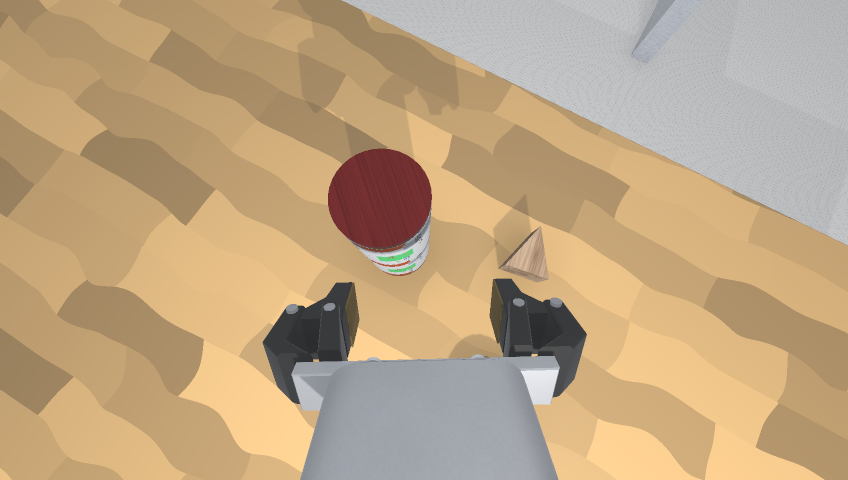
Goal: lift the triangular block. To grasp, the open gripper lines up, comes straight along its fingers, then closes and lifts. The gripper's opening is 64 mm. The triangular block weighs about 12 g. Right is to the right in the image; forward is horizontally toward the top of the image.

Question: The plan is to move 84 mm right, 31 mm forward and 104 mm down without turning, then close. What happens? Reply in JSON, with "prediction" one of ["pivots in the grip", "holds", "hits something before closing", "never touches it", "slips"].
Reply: {"prediction": "slips"}
